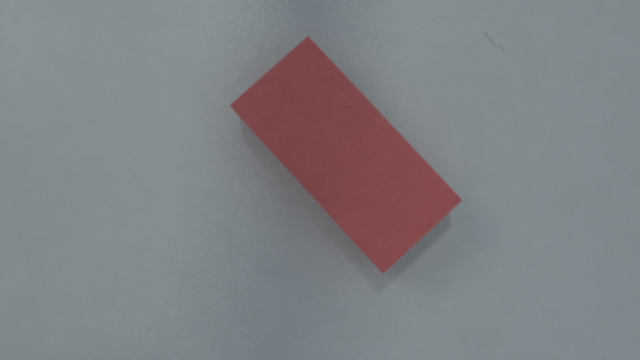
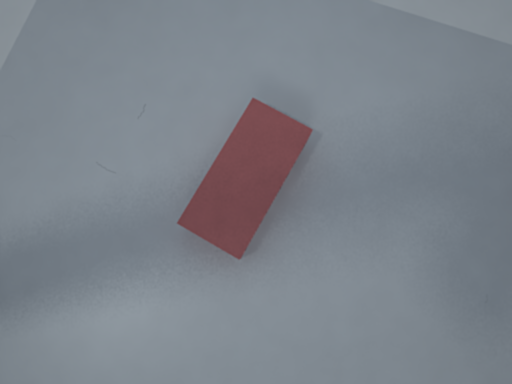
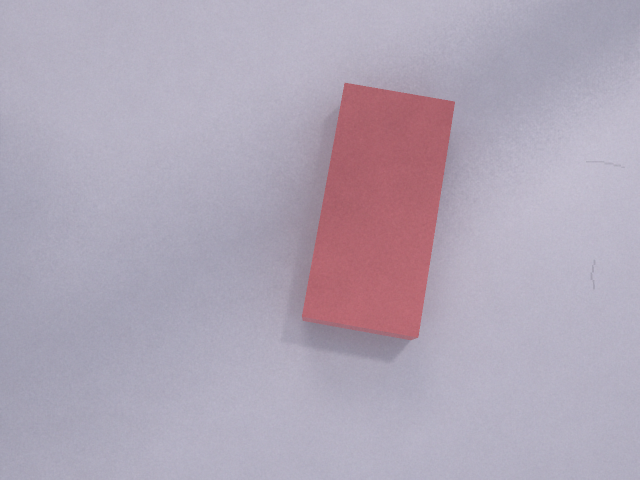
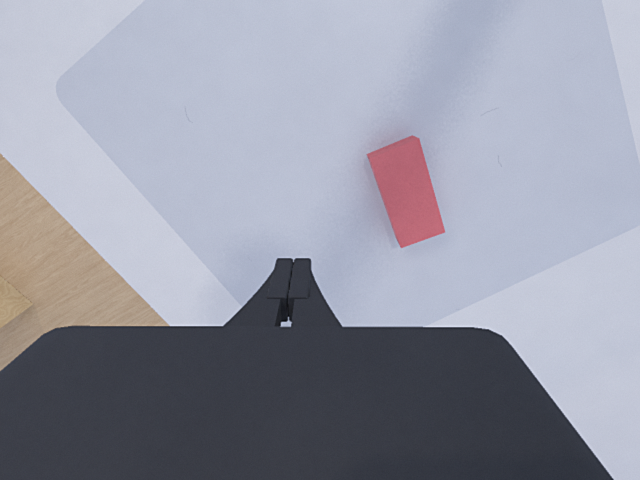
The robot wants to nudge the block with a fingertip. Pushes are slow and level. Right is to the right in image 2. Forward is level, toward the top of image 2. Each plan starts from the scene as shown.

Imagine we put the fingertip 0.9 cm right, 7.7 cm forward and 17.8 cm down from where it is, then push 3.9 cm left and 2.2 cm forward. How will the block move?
It slides, and turns counterclockwise by about 30° (seen from above).

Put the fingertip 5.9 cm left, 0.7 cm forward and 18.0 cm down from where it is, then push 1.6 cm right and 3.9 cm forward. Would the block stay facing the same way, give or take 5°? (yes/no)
yes

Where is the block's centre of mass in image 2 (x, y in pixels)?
(246, 179)

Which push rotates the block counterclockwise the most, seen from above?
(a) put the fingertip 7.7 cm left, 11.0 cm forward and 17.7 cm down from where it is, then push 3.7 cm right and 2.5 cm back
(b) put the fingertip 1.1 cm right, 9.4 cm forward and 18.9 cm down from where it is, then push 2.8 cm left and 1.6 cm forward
(b)

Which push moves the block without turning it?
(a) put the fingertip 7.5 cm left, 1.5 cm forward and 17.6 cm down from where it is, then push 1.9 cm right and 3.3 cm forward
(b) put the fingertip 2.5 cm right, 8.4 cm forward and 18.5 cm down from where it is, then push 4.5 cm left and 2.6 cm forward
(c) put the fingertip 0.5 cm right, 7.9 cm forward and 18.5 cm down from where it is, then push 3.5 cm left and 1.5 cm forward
(a)

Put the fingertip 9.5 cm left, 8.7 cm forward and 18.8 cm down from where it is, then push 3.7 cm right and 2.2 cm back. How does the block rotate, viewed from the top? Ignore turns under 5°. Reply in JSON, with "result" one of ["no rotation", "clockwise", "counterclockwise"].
{"result": "counterclockwise"}
